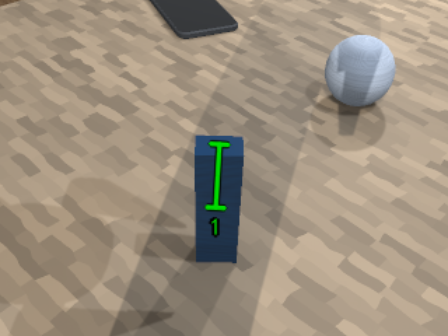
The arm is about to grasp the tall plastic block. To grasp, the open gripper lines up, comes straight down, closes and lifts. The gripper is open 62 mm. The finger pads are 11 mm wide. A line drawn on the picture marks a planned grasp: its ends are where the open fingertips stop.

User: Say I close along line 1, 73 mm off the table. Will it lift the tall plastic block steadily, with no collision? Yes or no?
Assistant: Yes
